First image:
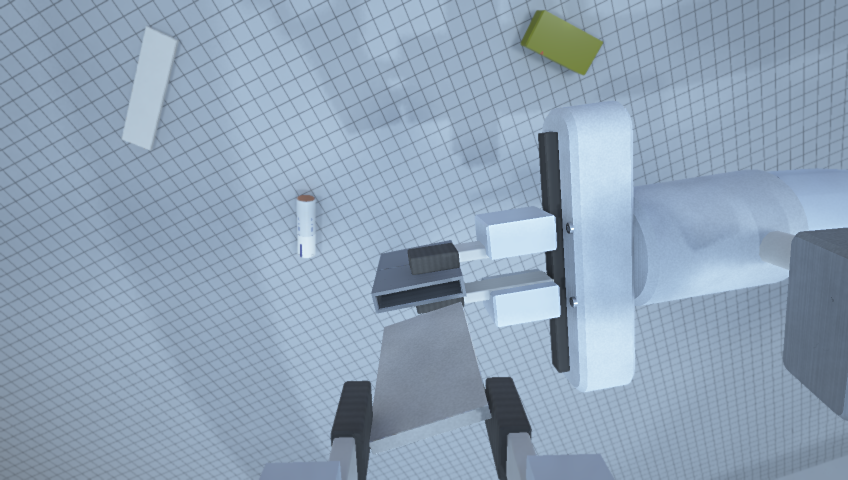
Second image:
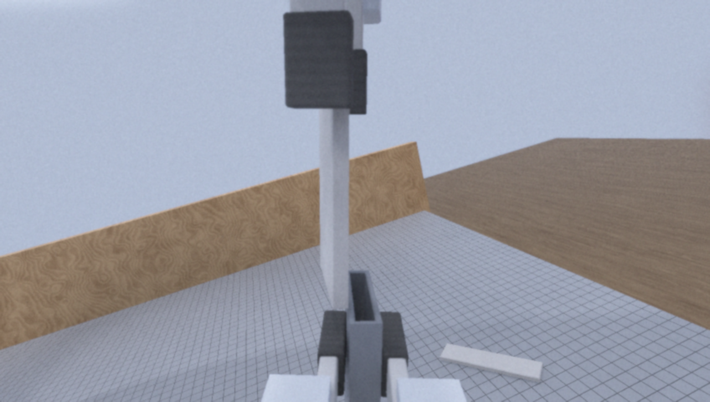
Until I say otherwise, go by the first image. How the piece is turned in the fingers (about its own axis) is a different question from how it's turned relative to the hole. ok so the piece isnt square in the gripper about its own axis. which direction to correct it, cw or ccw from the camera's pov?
cw
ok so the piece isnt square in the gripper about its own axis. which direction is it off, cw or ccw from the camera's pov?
ccw
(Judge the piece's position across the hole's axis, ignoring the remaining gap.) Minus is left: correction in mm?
-1.6 mm
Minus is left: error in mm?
1.6 mm
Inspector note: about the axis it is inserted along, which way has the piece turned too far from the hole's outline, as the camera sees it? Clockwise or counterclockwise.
counterclockwise
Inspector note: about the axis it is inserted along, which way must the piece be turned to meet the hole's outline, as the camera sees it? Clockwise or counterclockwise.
clockwise
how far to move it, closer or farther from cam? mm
closer, 9.3 mm
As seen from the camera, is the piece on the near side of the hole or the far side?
far
